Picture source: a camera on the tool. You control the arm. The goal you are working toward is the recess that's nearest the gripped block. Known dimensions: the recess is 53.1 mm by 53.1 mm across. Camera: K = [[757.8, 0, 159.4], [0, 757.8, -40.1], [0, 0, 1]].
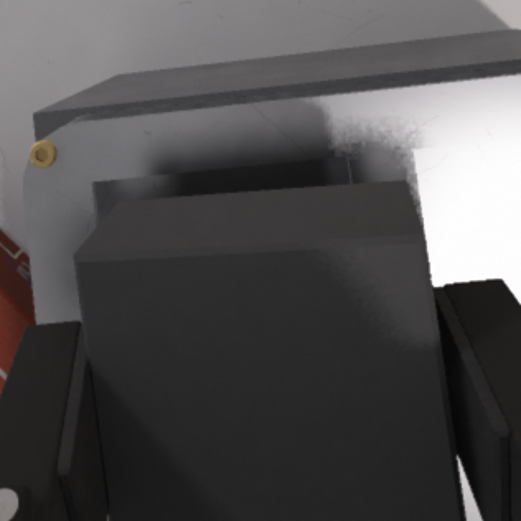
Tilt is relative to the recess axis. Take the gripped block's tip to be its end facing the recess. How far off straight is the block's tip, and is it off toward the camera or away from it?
4.0°, toward the camera

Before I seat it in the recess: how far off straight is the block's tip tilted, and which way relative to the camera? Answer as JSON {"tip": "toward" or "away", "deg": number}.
{"tip": "toward", "deg": 4.0}

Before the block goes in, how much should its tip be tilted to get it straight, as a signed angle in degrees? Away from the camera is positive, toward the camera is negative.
+4.0°

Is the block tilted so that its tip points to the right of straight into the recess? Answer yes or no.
yes

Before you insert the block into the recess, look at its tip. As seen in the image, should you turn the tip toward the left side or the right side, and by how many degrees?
The left side, 6.2 degrees

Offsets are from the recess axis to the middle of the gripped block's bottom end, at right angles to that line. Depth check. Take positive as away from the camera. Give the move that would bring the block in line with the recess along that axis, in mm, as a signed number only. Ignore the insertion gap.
+1.8

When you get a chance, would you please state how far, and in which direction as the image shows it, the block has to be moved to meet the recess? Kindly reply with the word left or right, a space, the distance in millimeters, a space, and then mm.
left 8.0 mm
